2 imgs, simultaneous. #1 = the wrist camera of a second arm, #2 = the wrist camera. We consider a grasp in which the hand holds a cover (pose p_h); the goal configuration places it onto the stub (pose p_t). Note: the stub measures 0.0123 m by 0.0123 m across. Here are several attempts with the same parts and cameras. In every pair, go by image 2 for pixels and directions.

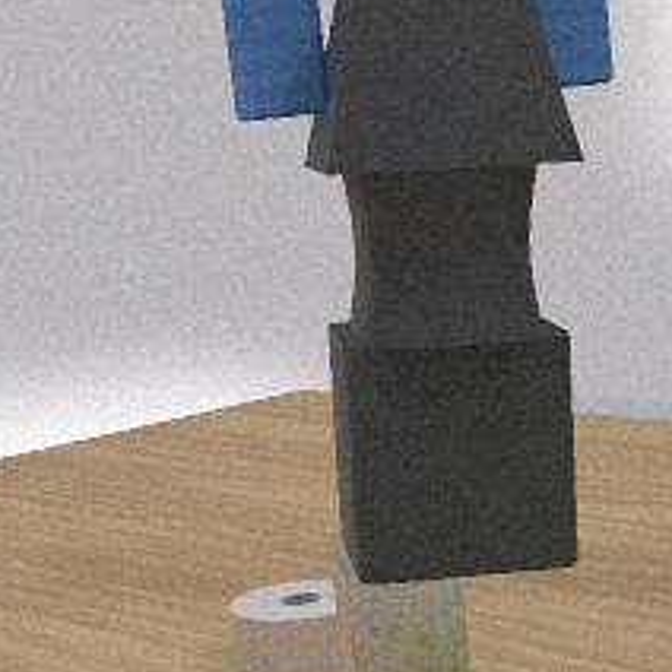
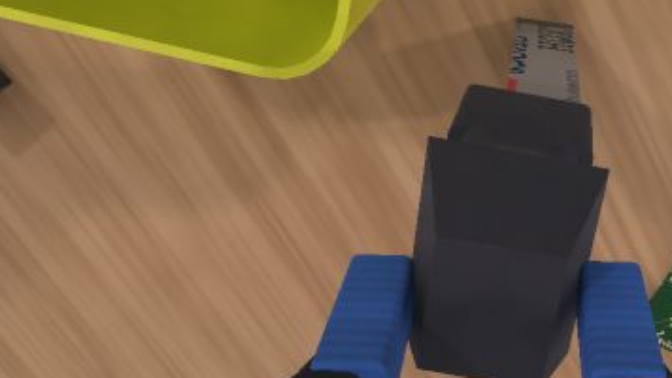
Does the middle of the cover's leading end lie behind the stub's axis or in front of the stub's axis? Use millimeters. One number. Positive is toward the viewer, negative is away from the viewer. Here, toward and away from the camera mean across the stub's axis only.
13
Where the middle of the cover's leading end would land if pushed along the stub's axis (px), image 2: [520, 147]

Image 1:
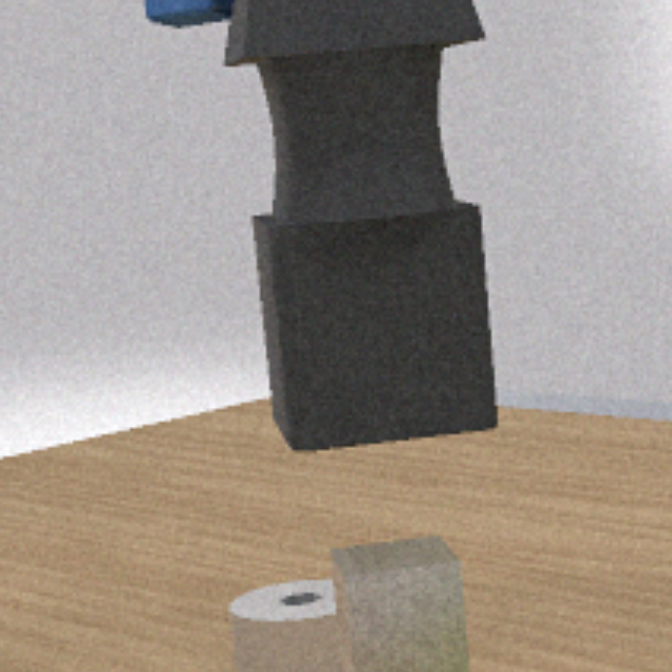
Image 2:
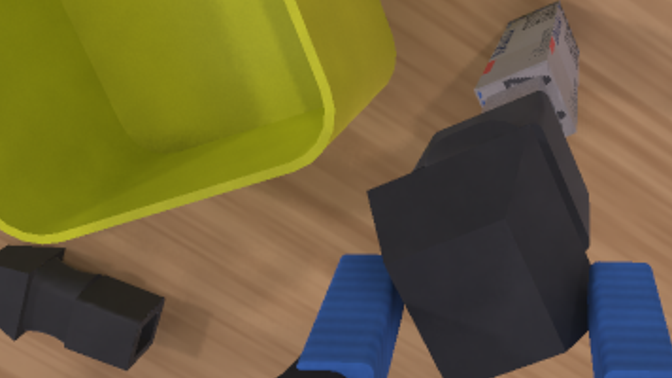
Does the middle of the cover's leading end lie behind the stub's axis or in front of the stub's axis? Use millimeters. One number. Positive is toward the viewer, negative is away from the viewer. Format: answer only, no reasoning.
0
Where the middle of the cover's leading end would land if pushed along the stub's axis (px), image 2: [517, 145]

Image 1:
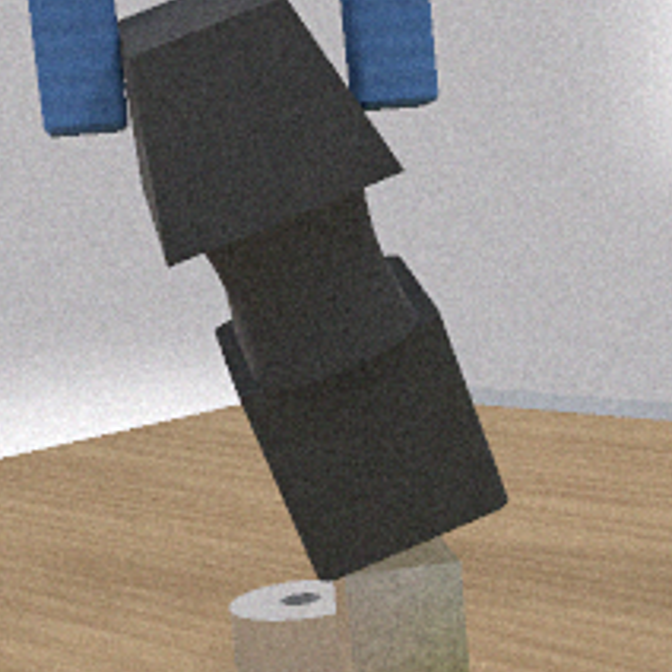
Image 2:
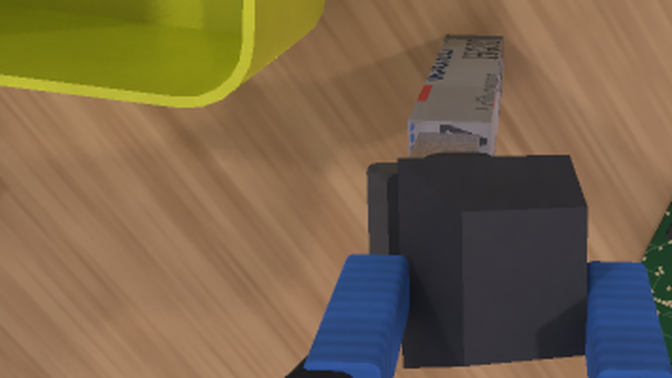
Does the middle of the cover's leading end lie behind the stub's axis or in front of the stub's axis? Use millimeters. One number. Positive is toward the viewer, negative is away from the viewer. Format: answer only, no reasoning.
-1
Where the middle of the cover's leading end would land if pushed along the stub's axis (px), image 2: [432, 212]

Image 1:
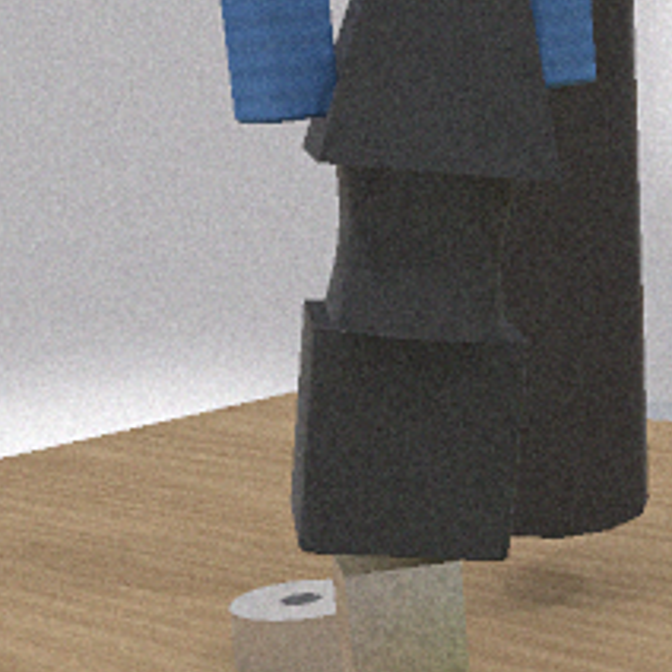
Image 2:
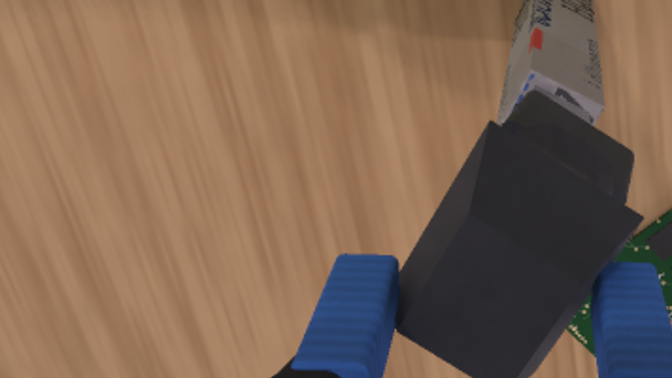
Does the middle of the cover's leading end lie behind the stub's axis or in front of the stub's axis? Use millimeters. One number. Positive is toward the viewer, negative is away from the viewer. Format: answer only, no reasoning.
2
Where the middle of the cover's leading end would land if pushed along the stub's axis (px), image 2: [552, 164]

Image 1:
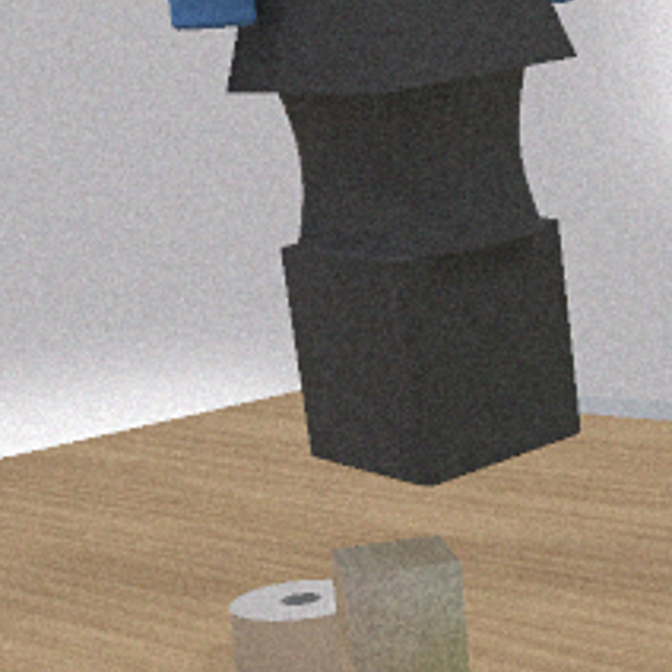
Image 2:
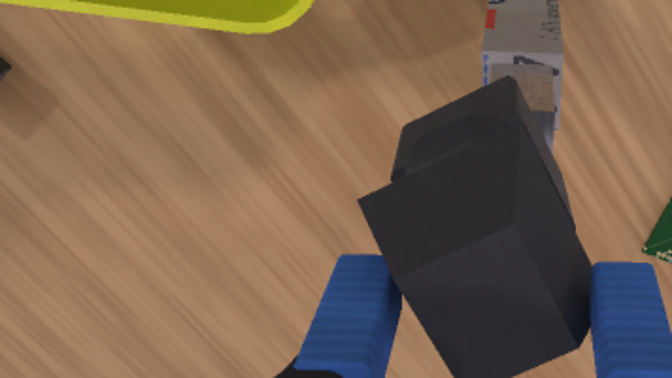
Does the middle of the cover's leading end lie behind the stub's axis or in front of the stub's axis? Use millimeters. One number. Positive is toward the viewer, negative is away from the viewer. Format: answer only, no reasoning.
2
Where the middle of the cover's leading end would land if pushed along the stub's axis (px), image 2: [486, 128]

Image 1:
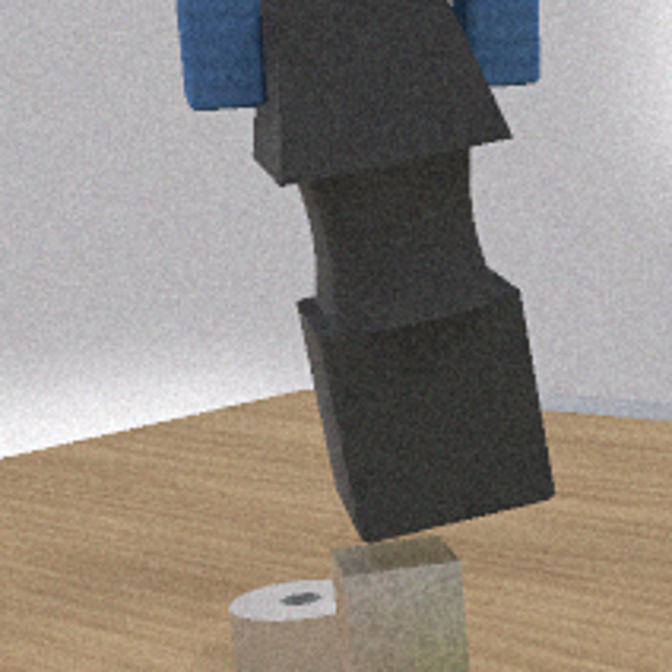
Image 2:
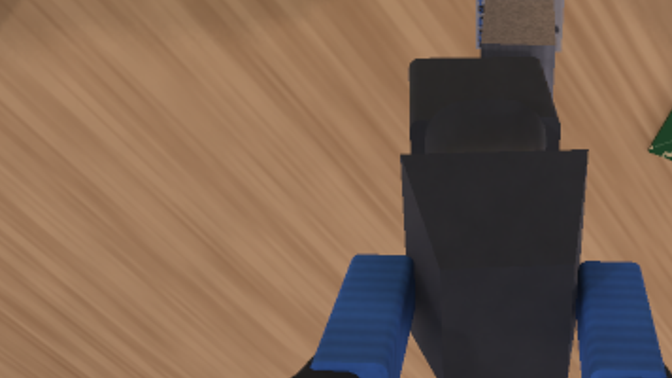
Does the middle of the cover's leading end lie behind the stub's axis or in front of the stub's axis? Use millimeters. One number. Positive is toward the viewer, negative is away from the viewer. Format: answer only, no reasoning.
-5
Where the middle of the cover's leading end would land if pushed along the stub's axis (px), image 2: [477, 102]
